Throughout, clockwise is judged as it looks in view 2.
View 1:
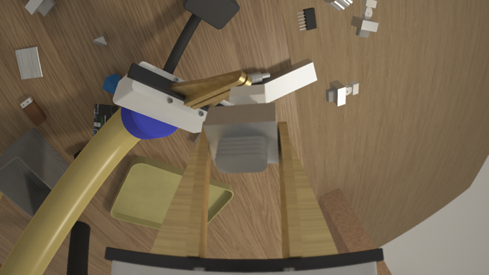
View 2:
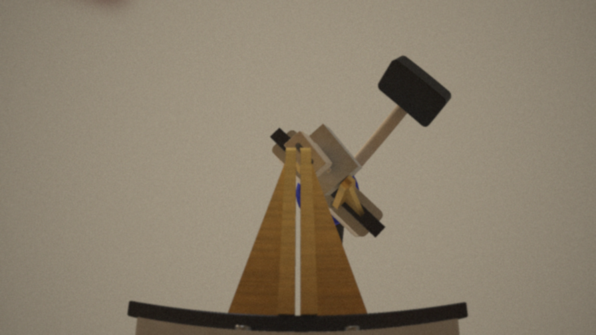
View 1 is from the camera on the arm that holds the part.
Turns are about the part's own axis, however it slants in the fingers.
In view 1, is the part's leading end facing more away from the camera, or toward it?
Away
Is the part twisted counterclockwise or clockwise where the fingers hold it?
Clockwise
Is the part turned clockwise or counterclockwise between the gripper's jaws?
Clockwise
